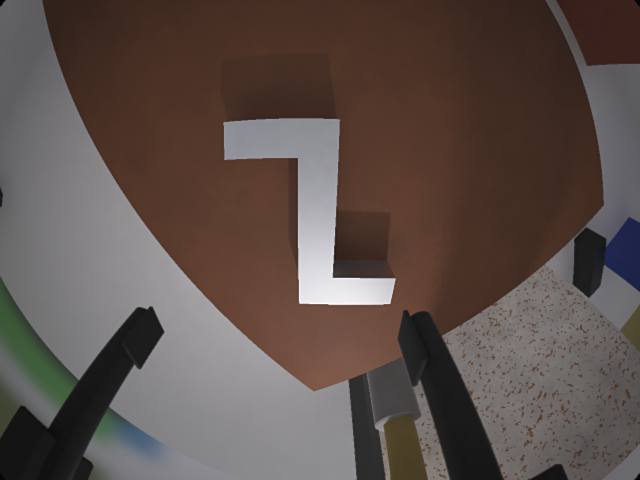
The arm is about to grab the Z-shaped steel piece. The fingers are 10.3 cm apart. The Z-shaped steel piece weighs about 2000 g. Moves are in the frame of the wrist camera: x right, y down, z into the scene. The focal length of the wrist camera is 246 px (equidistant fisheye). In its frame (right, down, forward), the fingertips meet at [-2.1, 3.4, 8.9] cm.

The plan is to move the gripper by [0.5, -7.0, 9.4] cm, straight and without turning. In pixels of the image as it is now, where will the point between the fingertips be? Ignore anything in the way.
[299, 193]

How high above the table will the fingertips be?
2.8 cm

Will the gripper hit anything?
No.

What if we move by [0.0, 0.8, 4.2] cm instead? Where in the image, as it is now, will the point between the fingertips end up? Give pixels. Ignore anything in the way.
[282, 315]

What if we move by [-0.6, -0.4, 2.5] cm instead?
[265, 302]
